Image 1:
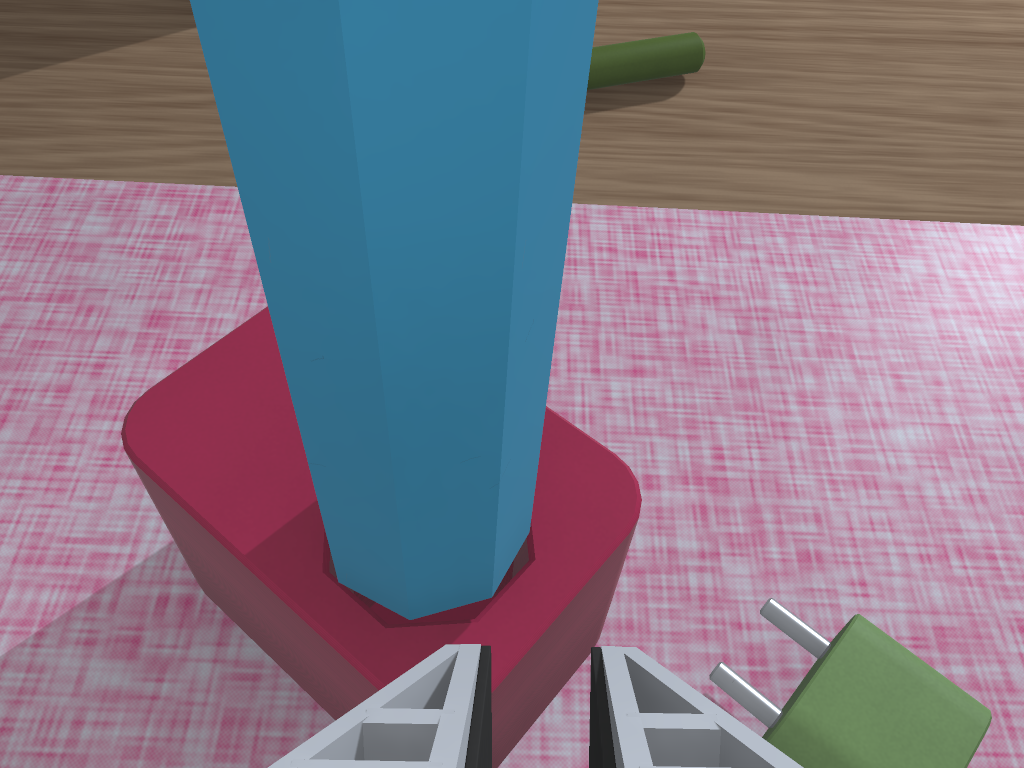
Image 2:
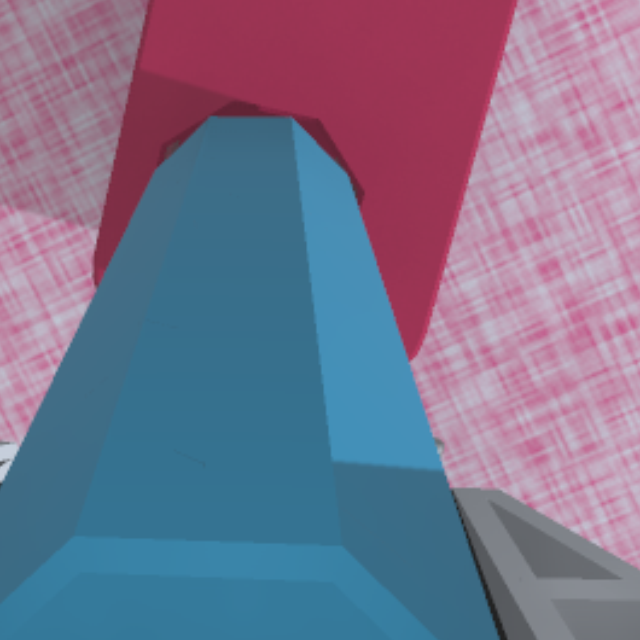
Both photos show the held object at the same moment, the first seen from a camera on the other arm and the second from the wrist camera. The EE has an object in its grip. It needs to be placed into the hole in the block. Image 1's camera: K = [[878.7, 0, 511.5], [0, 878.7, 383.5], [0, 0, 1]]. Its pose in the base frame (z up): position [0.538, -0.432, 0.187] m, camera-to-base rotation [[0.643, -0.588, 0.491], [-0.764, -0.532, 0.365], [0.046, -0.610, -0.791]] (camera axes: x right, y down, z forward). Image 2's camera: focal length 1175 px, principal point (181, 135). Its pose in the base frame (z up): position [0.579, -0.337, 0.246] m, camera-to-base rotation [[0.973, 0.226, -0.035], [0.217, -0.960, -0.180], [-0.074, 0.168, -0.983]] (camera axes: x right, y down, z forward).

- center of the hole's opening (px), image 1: (428, 526)
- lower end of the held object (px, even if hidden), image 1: (426, 525)
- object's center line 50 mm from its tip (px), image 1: (413, 325)
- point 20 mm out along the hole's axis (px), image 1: (424, 461)
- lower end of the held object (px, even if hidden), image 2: (250, 210)
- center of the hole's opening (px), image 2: (253, 209)
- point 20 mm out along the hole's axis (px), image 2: (251, 239)
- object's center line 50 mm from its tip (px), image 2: (243, 303)
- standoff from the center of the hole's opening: 1 mm
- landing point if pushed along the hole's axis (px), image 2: (250, 208)
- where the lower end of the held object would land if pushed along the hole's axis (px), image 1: (426, 528)
